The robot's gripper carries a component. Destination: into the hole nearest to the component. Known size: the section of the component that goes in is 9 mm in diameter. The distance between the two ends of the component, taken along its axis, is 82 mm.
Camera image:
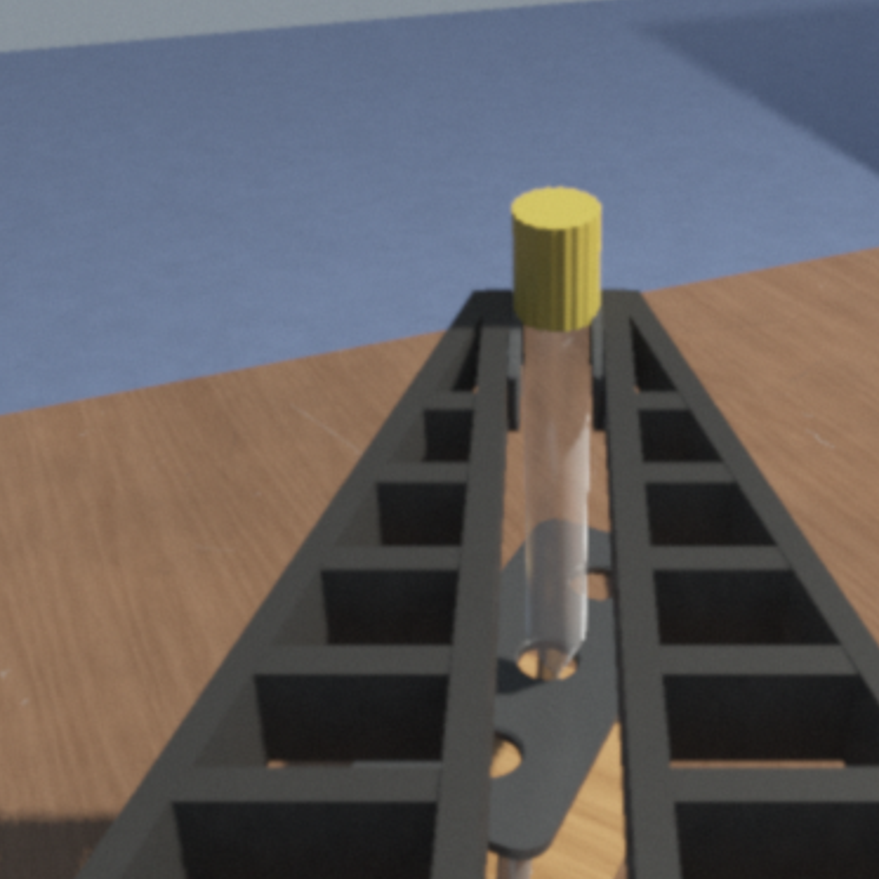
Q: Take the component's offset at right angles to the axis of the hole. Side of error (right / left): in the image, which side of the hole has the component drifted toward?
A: Right

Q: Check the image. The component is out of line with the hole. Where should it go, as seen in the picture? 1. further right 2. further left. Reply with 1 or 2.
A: 2

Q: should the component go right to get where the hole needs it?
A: no

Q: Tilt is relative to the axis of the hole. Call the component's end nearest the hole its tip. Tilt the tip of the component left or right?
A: Left

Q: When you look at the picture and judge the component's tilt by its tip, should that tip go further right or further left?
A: The tip should go further left.

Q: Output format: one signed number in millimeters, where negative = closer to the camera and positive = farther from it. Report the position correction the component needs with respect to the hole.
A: 5.1

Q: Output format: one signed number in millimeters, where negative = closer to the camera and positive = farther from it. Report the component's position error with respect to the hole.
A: -5.1

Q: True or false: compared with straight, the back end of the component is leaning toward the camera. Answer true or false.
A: true

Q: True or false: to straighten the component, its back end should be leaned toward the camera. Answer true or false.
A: false
